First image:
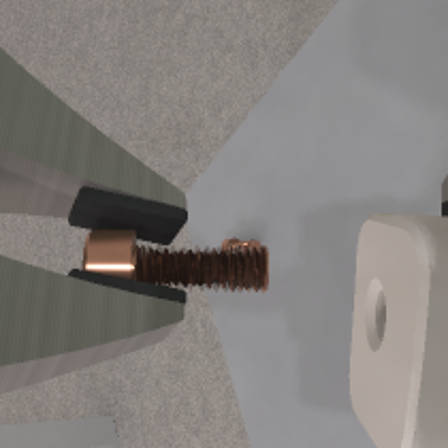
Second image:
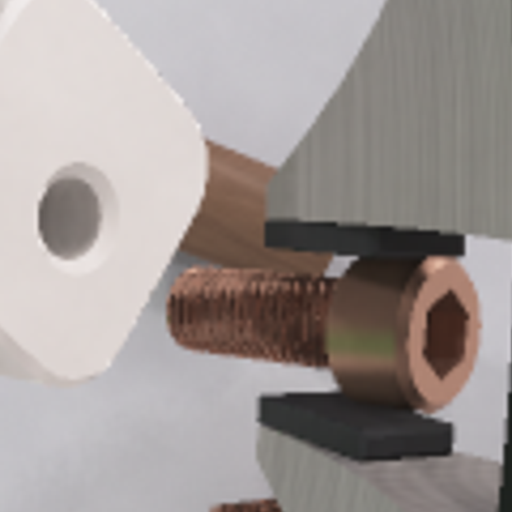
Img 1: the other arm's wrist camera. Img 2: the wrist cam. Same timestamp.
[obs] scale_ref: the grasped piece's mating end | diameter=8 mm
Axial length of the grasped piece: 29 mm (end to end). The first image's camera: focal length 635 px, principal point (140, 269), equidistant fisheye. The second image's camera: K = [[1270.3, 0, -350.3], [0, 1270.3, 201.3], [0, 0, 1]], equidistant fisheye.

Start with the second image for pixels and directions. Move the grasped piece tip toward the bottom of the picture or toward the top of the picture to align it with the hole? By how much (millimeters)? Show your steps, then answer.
Tip at (192, 308), hole at (79, 218)
Gap along the axis ≈ 17.4 mm
Pushed straight in, it lands at (76, 295)
Its miss has a component of 77.0 px toward the bottom of the picture
Scale that way ≈ 9.57 px/mm
Offset = 77.0 / 9.57 = 8.0 mm
=> 8.0 mm up
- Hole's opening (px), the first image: (374, 314)
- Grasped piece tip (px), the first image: (266, 269)
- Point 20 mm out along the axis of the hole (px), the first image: (252, 314)
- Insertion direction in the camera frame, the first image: [1.00, 0.01, -0.08]
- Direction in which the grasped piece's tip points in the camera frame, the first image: [1.00, 0.01, -0.07]
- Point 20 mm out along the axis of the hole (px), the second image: (215, 223)
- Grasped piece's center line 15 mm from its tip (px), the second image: (313, 321)
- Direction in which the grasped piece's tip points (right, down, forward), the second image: [-0.35, -0.01, 0.94]
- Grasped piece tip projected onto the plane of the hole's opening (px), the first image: (369, 270)
